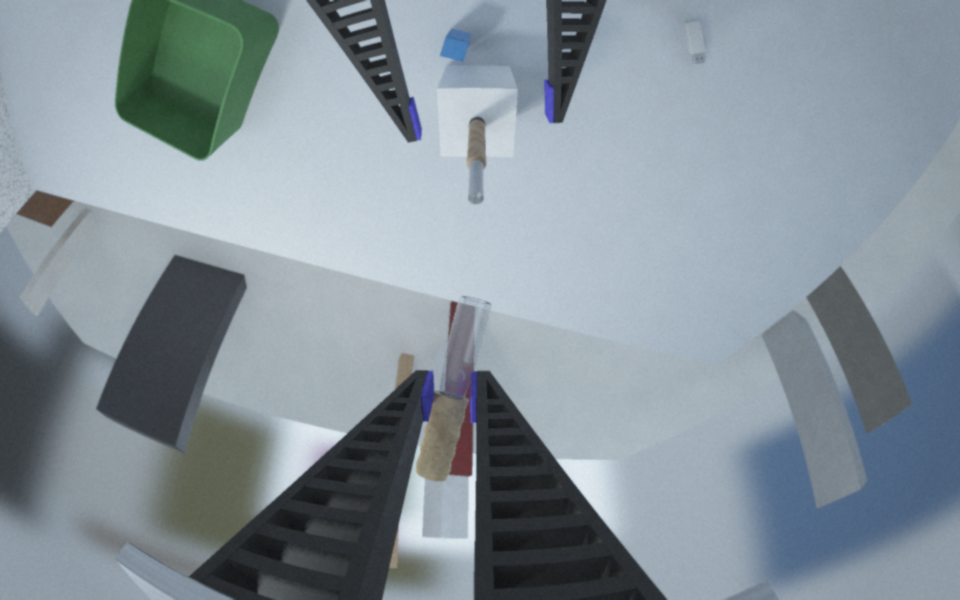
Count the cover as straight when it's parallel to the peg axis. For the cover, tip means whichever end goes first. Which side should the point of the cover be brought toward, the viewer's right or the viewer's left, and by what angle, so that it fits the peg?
The viewer's left, 13.9°
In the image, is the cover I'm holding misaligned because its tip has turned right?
Yes
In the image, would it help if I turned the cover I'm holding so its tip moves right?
No
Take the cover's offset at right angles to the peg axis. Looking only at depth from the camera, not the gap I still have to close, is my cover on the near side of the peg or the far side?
It's on the far side.
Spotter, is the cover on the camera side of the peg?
No
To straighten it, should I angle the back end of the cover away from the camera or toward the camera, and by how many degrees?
Toward the camera, 32.4 degrees
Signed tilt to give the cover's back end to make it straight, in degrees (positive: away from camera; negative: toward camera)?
-32.4°
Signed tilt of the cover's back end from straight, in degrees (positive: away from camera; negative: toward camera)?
+32.4°
